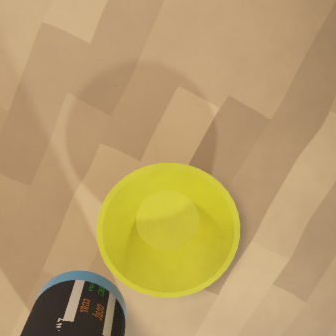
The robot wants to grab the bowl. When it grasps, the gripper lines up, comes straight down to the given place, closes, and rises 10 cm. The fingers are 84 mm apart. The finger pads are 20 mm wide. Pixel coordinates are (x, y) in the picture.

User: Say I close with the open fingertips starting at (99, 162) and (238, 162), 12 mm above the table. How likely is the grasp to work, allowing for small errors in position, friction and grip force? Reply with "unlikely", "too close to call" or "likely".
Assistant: unlikely
